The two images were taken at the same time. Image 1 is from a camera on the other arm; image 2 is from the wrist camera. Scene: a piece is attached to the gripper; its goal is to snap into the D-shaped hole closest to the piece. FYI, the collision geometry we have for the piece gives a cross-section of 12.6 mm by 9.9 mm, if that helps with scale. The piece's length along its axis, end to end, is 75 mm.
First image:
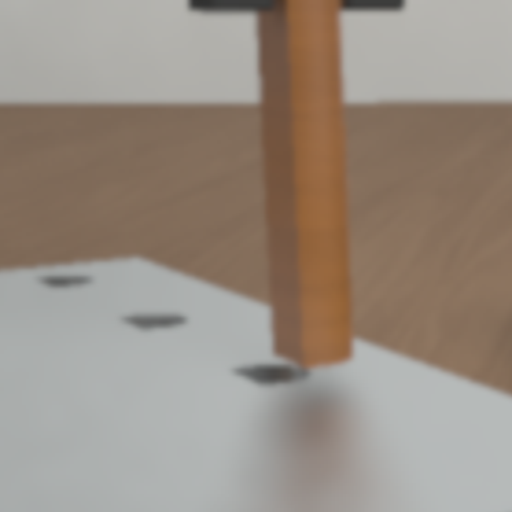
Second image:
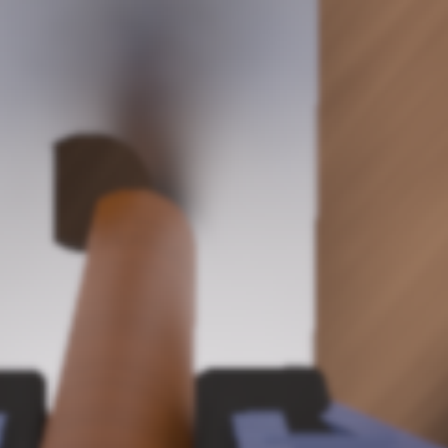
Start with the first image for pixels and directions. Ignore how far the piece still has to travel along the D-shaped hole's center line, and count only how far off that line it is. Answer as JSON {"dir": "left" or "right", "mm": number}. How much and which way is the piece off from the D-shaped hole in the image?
{"dir": "right", "mm": 6.3}

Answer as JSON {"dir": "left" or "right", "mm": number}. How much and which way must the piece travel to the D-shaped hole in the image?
{"dir": "left", "mm": 6.3}

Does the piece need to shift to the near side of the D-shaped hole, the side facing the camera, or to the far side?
far
